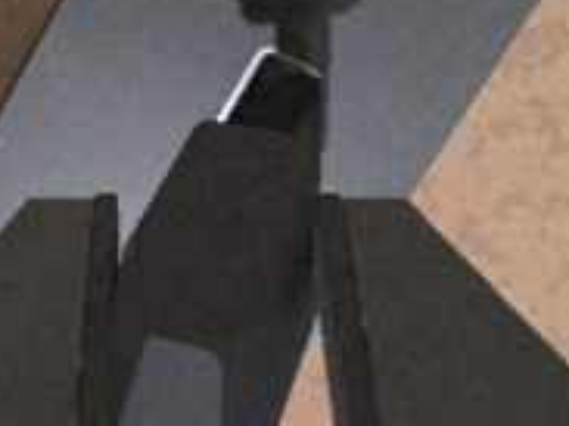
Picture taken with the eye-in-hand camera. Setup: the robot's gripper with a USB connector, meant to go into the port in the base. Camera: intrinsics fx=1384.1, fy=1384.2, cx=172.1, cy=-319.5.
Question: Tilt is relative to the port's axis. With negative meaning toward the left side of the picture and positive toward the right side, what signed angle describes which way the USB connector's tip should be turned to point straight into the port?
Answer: -11.9°

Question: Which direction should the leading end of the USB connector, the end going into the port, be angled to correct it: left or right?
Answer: left

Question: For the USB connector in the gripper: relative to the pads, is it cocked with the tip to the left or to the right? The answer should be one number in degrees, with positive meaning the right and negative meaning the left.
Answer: 18.8

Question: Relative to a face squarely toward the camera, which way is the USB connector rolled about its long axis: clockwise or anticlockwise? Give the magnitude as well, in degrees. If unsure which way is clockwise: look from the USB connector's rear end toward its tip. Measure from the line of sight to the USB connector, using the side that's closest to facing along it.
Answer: anticlockwise, 19.8 deg

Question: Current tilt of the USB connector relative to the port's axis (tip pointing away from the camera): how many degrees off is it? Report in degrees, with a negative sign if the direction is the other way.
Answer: -1.0

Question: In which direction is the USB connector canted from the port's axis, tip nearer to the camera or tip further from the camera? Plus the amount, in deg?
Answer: nearer, 1.0 deg

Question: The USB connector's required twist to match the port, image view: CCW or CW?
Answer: CW

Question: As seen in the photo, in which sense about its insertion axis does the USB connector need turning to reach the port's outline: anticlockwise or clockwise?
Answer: clockwise
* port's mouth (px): [257, 122]
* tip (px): [294, 136]
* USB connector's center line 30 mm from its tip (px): [179, 390]
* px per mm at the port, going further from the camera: 10.6
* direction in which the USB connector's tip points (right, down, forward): [0.32, -0.23, 0.92]
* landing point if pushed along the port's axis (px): [295, 122]
